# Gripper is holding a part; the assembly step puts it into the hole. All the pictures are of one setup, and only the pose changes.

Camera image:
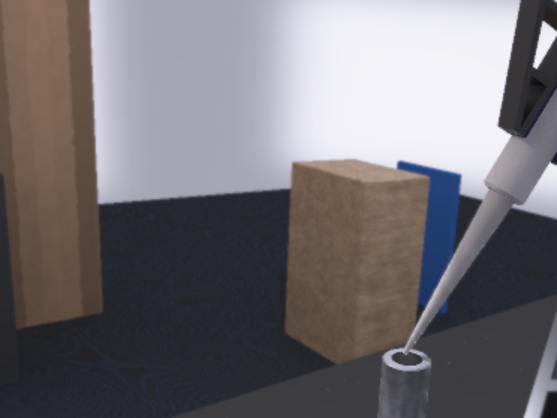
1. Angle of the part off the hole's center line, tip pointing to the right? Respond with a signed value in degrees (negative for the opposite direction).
-26

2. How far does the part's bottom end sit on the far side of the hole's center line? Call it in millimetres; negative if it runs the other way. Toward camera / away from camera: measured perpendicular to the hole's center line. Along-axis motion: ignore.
2.0

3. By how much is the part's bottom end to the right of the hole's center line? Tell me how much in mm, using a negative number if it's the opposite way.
-0.8

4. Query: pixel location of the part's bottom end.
x=404, y=353

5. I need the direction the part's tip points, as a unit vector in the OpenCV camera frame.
[-0.51, 0.85, 0.11]

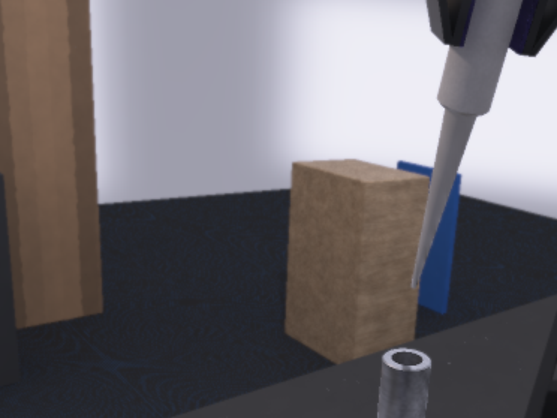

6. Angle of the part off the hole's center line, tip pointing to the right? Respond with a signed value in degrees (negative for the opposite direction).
-8

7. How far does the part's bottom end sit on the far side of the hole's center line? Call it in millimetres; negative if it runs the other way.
1.8

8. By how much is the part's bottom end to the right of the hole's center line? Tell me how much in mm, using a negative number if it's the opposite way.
-0.1

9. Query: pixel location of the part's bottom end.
x=413, y=286

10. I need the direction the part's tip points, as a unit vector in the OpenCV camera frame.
[-0.19, 0.84, 0.52]
